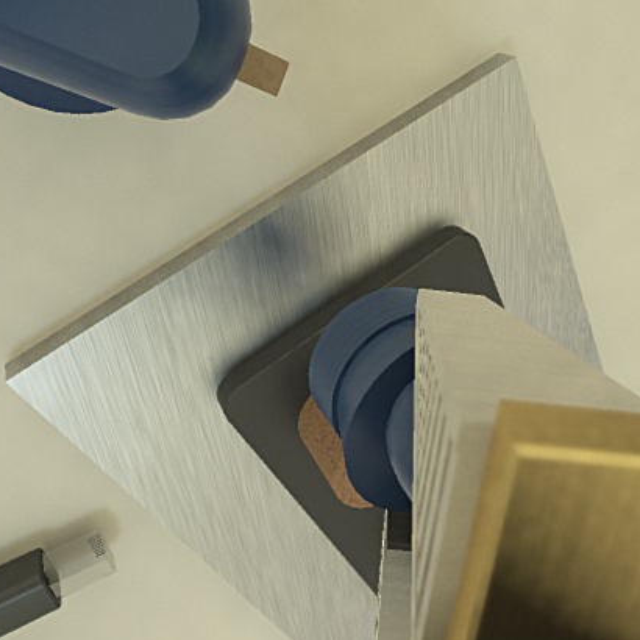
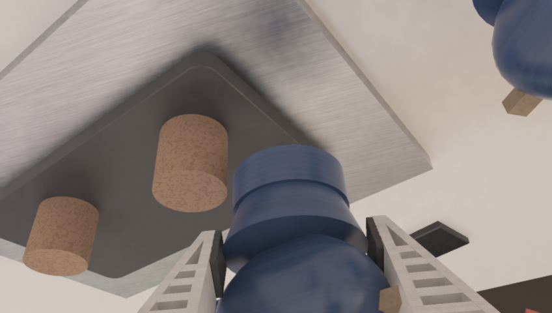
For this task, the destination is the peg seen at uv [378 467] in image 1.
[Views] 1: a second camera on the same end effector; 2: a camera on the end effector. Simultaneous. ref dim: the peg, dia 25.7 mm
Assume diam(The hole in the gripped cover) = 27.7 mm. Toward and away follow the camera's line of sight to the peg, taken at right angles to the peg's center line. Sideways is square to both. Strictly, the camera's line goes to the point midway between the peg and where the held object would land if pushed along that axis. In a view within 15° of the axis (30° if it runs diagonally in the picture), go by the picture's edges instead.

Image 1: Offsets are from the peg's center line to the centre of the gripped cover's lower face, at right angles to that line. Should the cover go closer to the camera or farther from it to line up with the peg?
Farther
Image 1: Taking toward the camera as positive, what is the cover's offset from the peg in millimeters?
29.9 mm
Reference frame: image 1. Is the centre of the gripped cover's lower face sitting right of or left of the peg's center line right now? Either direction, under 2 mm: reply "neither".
right
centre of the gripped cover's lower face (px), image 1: (382, 358)
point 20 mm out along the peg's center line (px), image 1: (416, 519)
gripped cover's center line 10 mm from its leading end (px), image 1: (402, 380)
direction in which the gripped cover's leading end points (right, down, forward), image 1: [-0.48, -0.41, 0.78]
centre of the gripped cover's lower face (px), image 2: (288, 179)
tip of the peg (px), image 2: (190, 192)
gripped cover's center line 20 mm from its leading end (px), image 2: (292, 232)
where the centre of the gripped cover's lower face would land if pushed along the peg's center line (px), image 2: (288, 175)
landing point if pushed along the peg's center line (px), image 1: (379, 355)
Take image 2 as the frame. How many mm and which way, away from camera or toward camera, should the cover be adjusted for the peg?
9.1 mm away from the camera.
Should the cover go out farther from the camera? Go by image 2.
Yes
